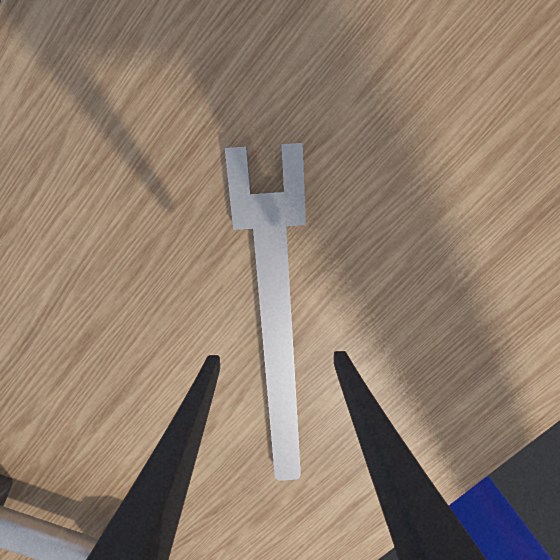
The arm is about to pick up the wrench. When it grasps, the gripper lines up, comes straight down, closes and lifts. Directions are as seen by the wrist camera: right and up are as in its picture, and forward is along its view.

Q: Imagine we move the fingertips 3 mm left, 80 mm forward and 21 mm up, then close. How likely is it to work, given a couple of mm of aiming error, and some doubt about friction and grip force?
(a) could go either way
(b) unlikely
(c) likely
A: c

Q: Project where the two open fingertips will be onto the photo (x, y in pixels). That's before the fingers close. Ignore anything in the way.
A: [236, 305] and [311, 303]

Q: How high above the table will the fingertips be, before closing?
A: 7 mm
